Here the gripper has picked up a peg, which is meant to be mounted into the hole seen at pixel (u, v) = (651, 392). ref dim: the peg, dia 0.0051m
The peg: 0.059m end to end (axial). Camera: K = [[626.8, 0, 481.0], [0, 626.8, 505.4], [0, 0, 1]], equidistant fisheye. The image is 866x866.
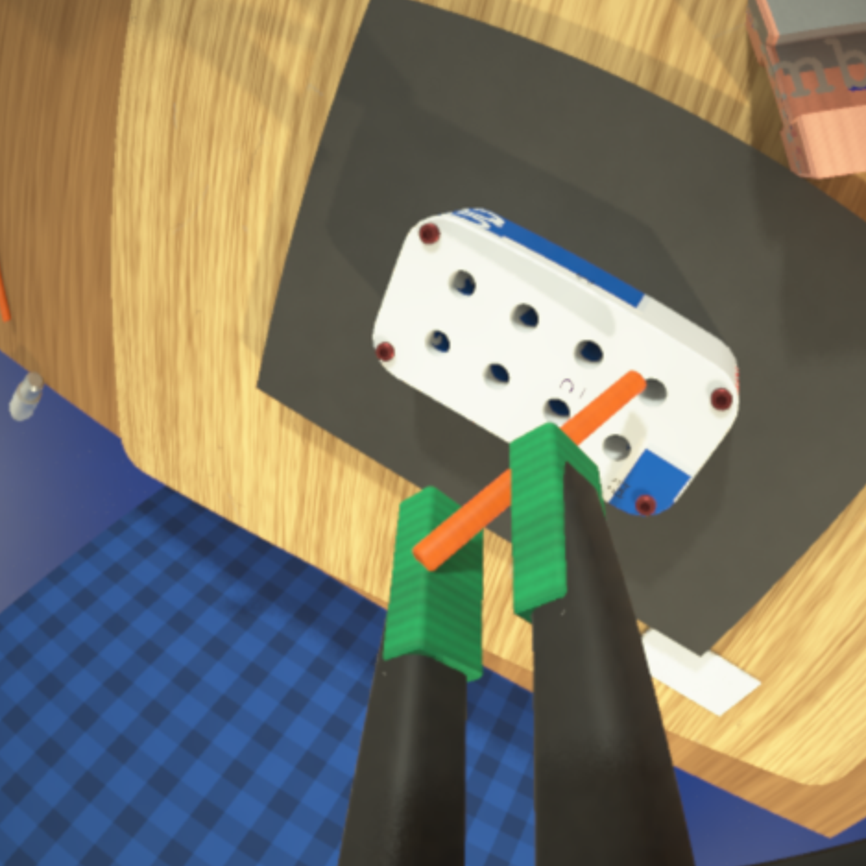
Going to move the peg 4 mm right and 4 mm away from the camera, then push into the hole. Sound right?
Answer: No. Tilt the peg's tail end 21.2 degrees right and 27.3 degrees toward the camera, pivoting on its leading end. Then make that move, and guide it straight in.
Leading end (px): (637, 379)
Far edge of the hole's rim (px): (646, 406)
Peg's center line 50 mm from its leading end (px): (458, 529)
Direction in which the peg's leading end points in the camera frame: [0.72, -0.60, 0.34]
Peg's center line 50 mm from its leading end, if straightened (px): (584, 497)
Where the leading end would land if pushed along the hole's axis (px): (642, 368)
